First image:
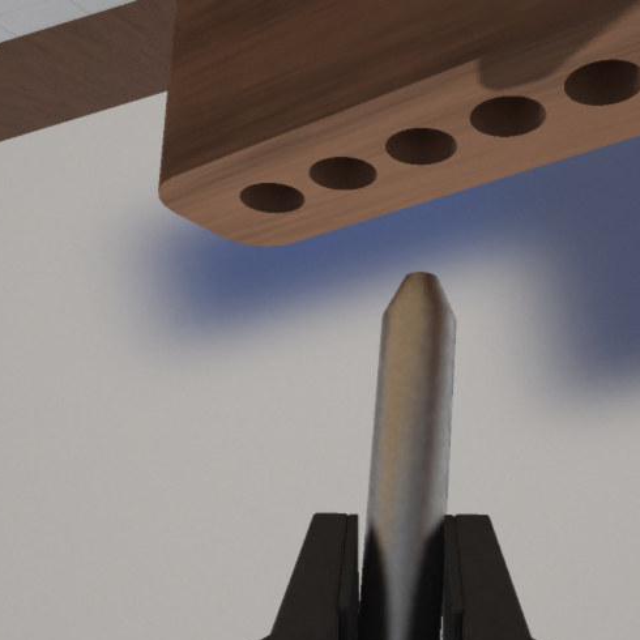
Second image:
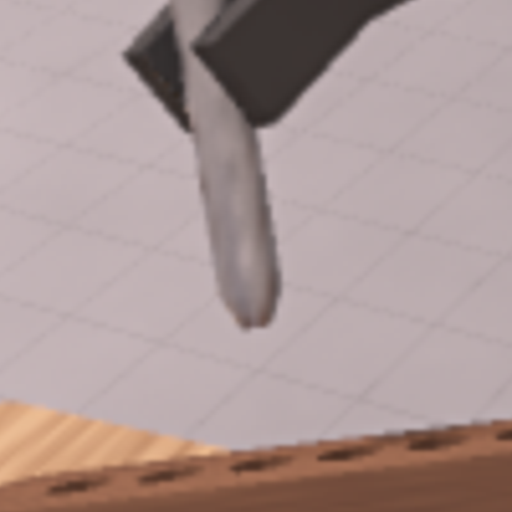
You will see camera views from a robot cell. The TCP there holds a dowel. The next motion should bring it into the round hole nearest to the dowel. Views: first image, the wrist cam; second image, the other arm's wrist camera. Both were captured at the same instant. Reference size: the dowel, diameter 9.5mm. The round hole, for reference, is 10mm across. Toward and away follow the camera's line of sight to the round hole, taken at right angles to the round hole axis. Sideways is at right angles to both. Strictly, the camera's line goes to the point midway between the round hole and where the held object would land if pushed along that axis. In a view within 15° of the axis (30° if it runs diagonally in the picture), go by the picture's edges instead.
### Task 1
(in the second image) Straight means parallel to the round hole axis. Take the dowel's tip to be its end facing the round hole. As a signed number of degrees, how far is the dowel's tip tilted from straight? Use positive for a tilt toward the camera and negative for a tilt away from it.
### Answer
+4°

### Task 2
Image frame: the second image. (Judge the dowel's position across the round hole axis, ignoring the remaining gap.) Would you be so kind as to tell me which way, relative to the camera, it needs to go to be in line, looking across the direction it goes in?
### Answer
Toward the camera

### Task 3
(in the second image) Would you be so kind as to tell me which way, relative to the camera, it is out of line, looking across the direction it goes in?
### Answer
Away from the camera

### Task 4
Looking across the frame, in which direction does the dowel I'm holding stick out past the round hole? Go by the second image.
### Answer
To the right.
